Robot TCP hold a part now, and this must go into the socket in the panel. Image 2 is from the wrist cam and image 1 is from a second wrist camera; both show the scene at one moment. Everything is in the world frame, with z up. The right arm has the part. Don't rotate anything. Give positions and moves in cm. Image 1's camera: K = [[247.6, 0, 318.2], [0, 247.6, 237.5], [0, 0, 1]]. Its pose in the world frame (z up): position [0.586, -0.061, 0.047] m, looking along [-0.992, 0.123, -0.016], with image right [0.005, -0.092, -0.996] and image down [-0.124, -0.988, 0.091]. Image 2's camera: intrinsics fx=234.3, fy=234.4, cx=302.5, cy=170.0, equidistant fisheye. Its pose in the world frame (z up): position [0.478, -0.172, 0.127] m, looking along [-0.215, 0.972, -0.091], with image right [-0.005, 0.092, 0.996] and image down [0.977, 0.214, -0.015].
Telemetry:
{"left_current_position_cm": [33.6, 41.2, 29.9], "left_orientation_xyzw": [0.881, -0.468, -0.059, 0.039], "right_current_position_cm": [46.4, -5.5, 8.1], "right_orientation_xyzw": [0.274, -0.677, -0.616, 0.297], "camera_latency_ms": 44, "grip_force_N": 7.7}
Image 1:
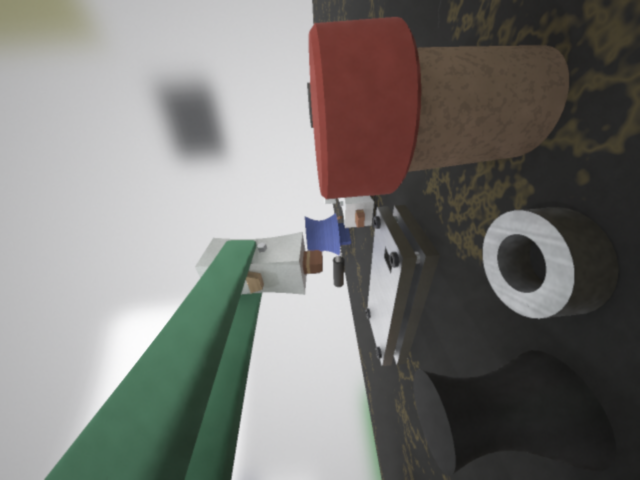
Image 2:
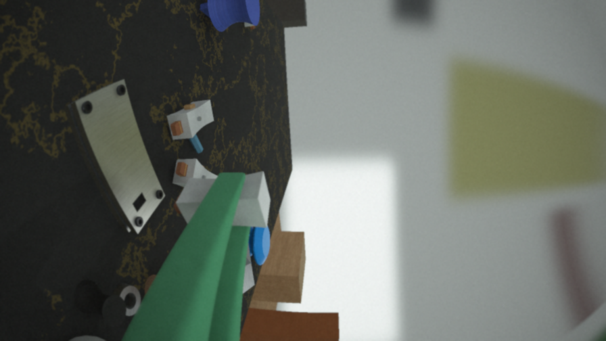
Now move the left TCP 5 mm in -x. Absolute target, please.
[33.1, 41.2, 29.9]
